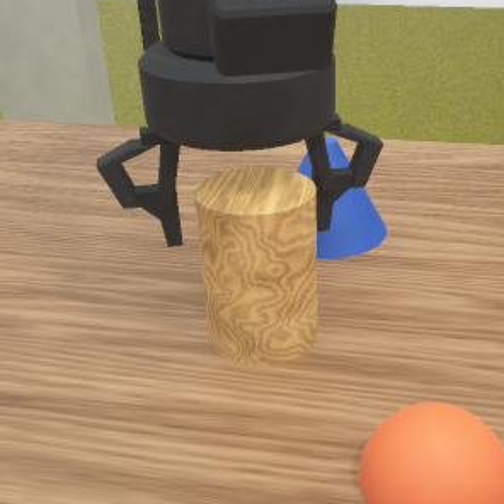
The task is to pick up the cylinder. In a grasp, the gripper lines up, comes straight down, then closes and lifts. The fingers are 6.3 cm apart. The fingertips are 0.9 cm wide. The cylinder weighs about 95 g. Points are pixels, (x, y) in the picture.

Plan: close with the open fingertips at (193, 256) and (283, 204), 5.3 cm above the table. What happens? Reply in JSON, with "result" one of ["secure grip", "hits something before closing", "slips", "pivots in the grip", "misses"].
{"result": "secure grip"}
